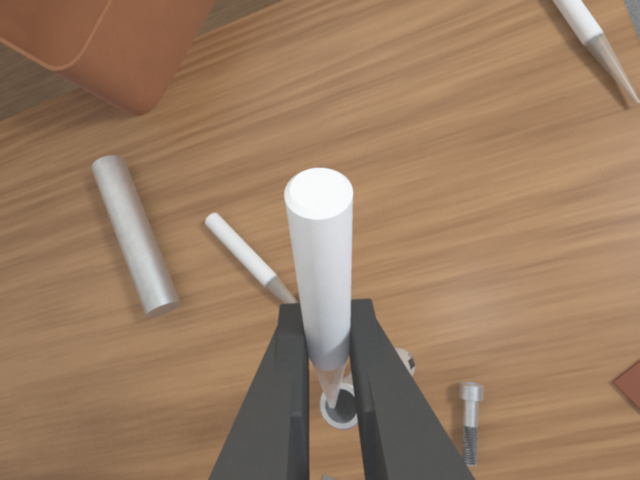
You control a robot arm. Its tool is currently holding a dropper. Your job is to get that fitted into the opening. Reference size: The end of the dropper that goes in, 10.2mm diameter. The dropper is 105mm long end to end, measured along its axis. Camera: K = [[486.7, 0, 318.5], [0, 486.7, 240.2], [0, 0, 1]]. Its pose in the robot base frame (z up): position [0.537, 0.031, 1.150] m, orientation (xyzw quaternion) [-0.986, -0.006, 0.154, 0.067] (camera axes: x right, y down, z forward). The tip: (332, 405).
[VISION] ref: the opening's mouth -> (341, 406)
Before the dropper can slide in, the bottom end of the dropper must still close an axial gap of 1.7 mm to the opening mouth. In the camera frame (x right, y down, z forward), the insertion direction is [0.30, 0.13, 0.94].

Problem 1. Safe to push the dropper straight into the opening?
No. Swing the dropper's rear end 13.0° to the left and 28.3° toward the bottom of the picture, pivoting on its tip. Shift the dropper 2.6 mm to the right. Then slide it straight in.

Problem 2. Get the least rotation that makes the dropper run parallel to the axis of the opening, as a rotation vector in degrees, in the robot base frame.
[29, -13, 0]

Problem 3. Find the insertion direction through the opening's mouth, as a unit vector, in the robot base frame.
[0.00, 0.00, -1.00]

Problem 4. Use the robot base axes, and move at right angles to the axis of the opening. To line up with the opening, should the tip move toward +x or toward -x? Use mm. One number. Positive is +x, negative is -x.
+2.6

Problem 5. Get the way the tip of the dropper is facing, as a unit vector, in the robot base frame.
[-0.21, -0.48, -0.85]

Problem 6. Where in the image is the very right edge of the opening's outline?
(357, 407)

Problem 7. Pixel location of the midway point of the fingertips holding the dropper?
(327, 332)

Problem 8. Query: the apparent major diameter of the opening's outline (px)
35 px

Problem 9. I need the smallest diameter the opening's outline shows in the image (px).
32 px

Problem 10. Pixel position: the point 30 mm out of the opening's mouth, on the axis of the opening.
(312, 426)

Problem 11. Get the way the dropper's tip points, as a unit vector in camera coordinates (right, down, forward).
[0.04, 0.59, 0.80]

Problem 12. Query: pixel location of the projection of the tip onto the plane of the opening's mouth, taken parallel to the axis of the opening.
(333, 404)
